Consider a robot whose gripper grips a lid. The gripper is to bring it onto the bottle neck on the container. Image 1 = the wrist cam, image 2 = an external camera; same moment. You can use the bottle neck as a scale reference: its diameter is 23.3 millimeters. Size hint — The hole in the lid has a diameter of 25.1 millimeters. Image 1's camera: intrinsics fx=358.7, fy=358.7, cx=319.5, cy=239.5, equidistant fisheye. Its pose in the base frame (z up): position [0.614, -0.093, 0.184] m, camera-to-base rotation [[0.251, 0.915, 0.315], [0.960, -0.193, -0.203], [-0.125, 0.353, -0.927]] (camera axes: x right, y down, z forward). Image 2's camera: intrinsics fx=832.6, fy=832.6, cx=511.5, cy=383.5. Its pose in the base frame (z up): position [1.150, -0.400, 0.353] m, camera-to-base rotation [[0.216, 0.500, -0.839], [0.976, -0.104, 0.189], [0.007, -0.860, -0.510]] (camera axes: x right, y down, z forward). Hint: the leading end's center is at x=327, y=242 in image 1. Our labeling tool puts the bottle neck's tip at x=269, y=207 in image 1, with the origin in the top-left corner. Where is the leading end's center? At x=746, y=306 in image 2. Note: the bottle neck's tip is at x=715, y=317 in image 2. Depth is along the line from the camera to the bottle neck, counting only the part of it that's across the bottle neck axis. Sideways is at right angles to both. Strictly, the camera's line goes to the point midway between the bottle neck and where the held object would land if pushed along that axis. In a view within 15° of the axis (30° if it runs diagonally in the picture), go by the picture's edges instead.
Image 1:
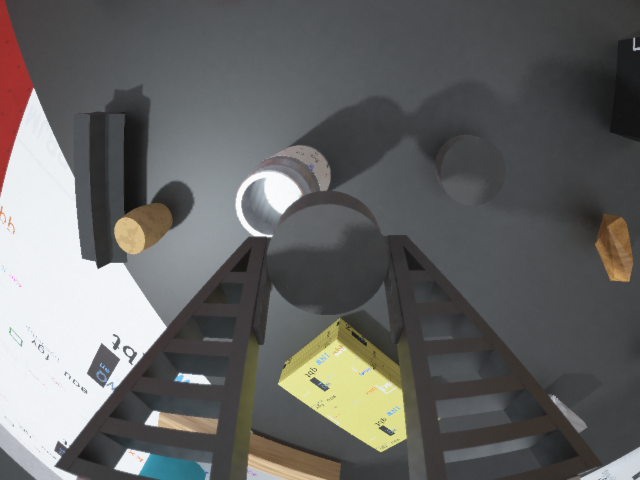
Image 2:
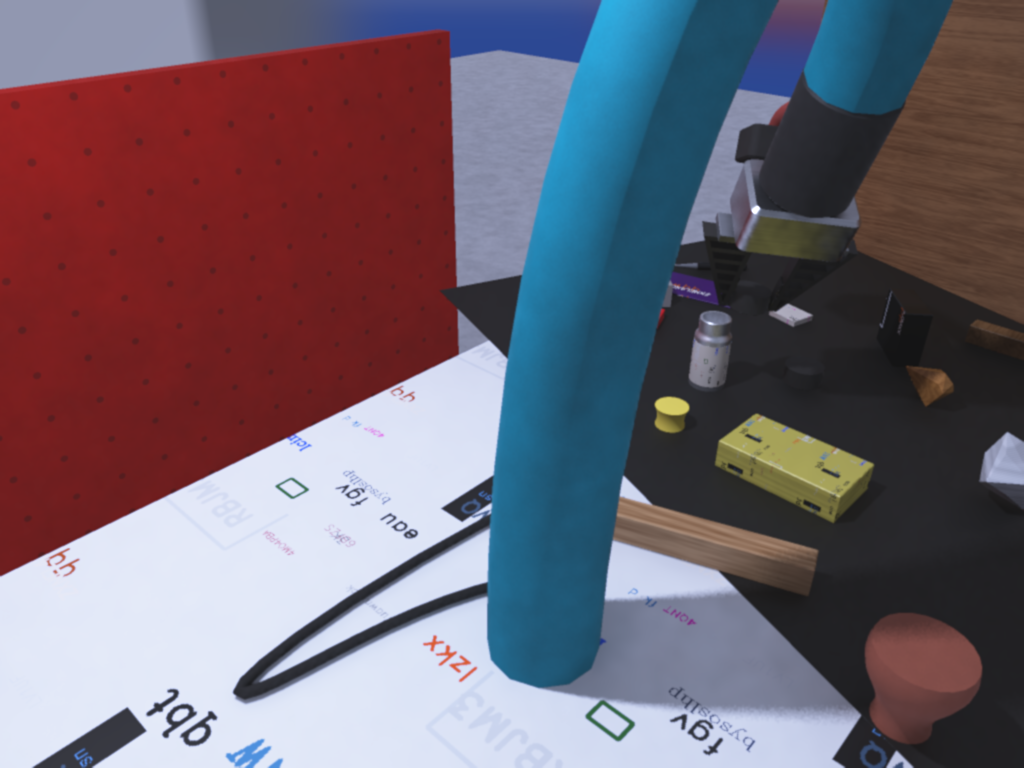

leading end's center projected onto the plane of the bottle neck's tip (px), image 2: x=743, y=321
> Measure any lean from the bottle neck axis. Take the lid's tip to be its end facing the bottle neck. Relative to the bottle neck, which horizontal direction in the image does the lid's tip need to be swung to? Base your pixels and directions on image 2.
Right
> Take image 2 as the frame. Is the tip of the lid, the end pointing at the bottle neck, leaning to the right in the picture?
No
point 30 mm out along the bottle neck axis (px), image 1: x=237, y=241
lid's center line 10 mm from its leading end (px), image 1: x=327, y=257
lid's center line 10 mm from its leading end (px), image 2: x=750, y=293
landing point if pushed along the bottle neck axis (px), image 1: x=331, y=227
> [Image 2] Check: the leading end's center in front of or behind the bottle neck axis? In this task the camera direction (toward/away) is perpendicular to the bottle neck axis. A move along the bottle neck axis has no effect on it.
in front
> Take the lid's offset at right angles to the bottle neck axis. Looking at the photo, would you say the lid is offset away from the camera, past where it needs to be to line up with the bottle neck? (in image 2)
No
